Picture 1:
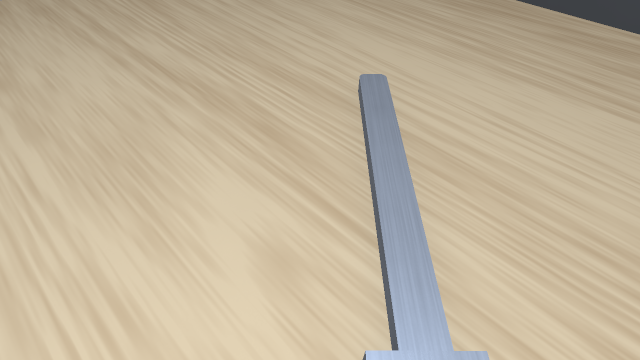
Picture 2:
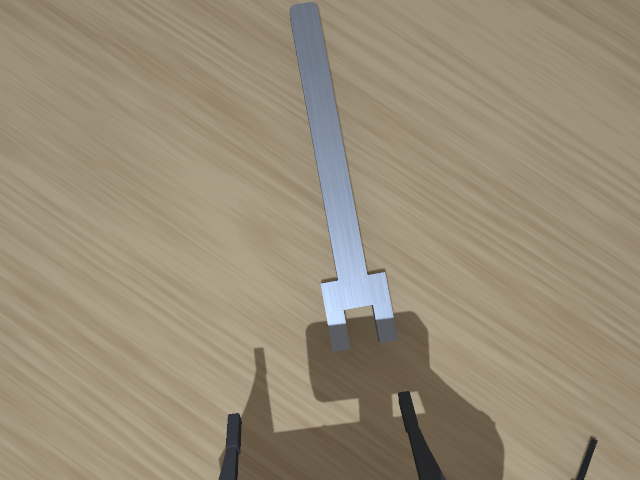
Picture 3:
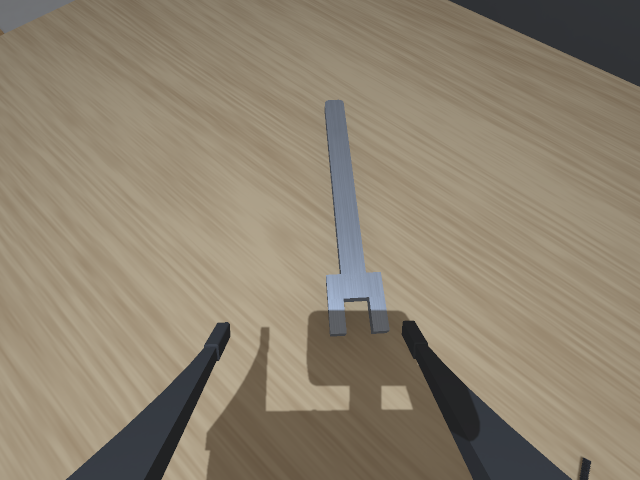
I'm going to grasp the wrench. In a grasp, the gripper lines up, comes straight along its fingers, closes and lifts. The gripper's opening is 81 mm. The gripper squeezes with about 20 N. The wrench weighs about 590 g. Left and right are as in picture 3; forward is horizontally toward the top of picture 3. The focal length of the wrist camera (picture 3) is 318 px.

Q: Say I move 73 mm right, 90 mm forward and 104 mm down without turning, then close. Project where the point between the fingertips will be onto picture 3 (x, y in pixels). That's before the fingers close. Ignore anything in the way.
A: (398, 245)

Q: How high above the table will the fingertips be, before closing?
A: 9 mm

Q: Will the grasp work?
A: No

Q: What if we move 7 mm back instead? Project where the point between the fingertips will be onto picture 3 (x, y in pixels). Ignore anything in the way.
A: (316, 343)

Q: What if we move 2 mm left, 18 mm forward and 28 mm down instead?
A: (313, 305)

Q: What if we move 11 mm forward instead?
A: (316, 306)

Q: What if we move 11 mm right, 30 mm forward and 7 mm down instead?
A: (338, 273)
